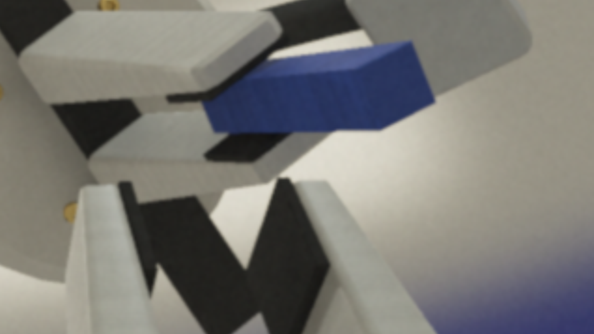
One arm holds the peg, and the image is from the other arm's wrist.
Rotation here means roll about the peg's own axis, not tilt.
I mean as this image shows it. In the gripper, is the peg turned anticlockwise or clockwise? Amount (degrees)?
10.8 degrees clockwise

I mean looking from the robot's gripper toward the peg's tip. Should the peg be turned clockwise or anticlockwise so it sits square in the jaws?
Clockwise

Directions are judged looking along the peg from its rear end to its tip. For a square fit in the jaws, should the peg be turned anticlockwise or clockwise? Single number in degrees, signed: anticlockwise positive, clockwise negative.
-10.8

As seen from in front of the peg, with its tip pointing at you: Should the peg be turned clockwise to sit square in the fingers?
No
